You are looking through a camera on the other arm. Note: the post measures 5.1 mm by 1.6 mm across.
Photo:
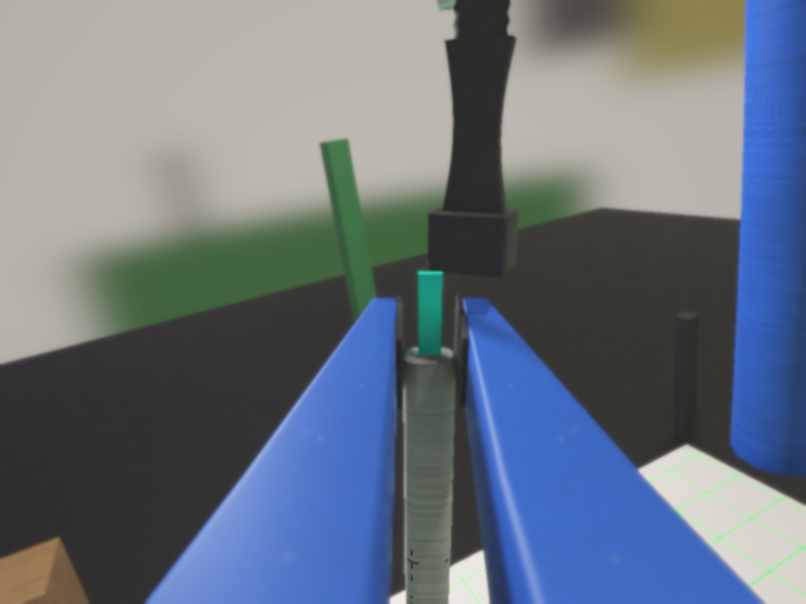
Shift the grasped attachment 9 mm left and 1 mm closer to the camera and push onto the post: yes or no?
No. Turn the grasped attachment 21 degrees counterclockwise, as seen from its back end. Then make that move, and slide it straight on.
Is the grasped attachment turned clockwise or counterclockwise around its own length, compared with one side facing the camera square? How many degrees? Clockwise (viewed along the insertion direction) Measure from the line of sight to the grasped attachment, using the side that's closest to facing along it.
15 degrees clockwise
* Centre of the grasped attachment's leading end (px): [472, 267]
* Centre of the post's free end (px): [430, 272]
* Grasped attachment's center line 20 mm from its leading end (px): [475, 167]
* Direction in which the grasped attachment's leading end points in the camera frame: [0.01, 0.95, 0.32]
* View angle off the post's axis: 75 degrees
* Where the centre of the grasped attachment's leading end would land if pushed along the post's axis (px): [471, 272]
